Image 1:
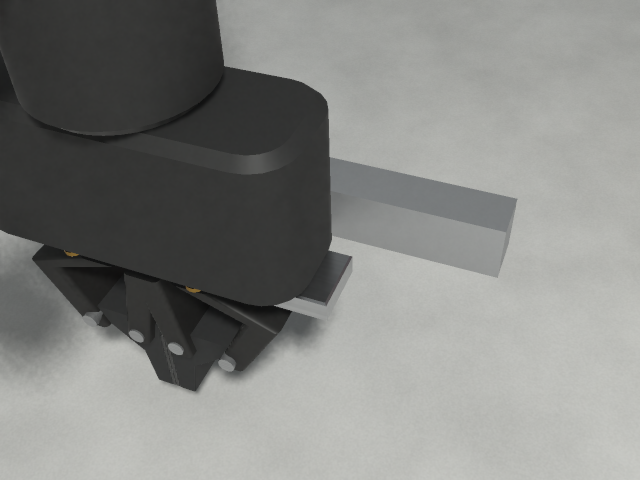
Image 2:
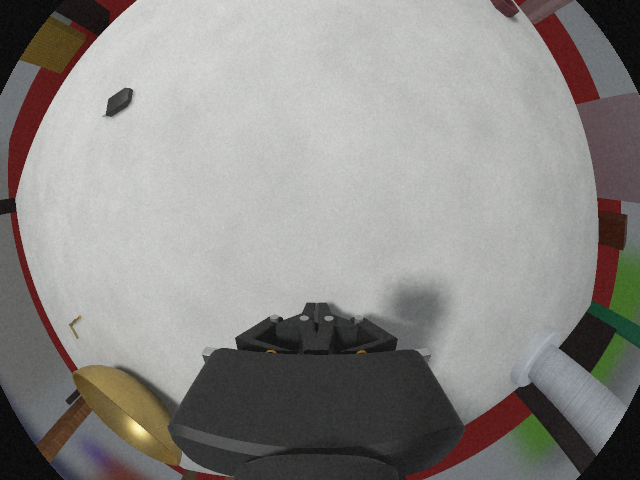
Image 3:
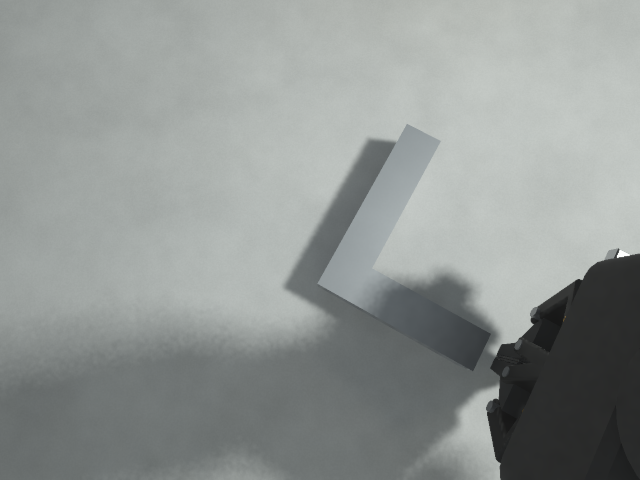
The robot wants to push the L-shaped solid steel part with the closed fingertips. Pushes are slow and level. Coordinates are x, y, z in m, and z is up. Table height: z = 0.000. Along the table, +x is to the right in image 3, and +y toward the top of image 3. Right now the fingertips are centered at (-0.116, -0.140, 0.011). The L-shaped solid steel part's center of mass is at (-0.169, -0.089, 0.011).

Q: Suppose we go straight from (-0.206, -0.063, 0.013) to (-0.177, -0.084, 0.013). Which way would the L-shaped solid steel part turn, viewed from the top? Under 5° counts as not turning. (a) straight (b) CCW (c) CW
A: a
